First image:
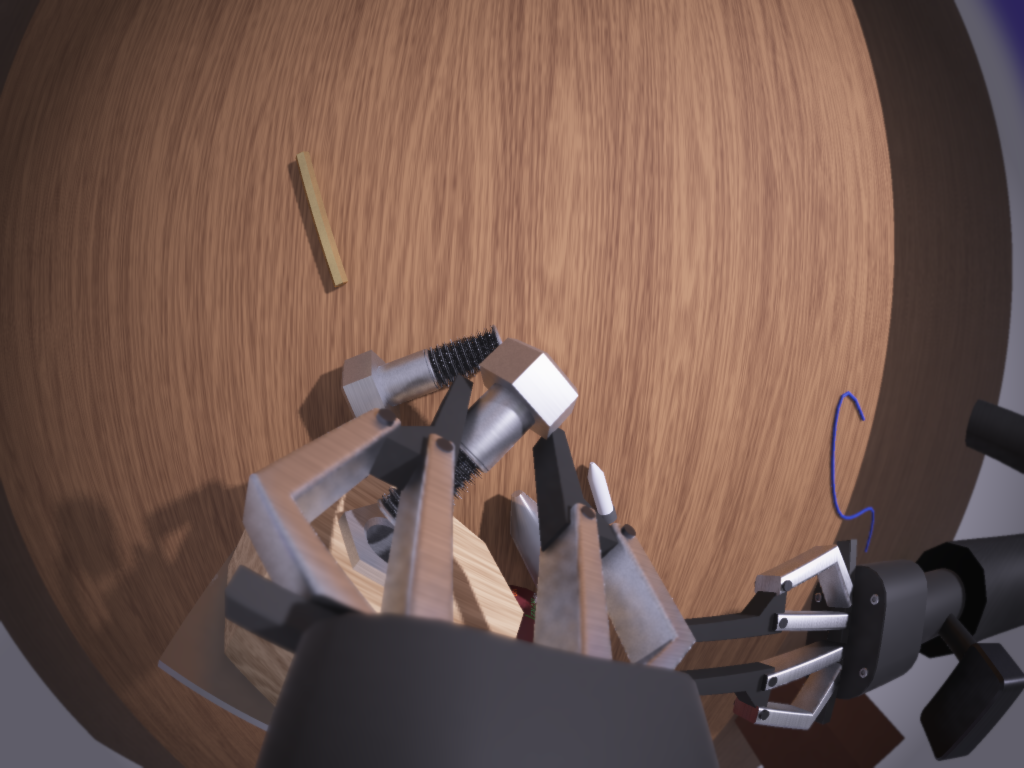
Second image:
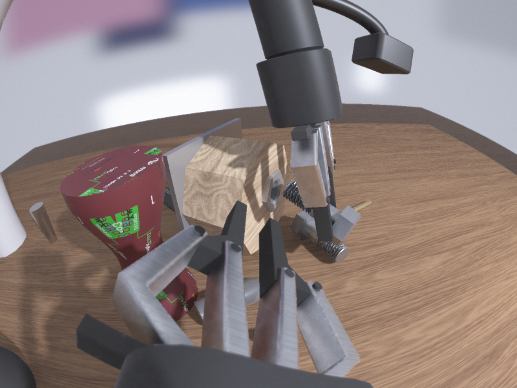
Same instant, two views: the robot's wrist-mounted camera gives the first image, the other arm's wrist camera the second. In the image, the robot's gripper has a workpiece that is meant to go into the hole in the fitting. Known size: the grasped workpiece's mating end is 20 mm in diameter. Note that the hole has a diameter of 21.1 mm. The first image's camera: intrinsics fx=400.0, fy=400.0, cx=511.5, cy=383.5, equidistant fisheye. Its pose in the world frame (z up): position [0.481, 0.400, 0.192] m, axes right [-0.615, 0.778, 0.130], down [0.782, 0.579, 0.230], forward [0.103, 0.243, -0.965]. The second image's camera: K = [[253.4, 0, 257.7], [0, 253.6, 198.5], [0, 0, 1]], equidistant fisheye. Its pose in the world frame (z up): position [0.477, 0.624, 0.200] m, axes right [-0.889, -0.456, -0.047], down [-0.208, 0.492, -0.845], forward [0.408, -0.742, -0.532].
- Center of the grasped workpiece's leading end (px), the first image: (397, 521)
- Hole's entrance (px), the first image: (395, 543)
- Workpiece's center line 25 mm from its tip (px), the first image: (449, 469)
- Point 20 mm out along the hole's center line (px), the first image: (426, 504)
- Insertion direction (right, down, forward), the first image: [-0.62, 0.78, 0.10]
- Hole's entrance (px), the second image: (275, 191)
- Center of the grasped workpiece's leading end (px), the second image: (288, 187)
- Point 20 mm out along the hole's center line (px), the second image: (295, 195)
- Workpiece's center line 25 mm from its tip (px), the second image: (309, 202)
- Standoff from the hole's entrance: 10.8 mm
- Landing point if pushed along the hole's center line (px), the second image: (278, 185)
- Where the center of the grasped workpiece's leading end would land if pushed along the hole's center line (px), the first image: (381, 542)

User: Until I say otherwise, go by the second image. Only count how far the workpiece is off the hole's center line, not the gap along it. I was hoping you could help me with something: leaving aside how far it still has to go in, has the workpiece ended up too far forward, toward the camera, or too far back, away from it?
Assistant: back

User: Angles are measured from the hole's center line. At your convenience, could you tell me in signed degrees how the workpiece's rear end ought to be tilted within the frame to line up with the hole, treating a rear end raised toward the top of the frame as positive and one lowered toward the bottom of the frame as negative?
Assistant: +21.7°

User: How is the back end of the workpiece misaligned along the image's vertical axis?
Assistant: Tilted down

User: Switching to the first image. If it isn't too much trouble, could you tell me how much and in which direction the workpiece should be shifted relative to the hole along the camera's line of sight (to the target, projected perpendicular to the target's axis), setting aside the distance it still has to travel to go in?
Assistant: 5.0 mm away from the camera

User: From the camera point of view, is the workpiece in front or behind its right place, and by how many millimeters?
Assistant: In front, 5.0 mm
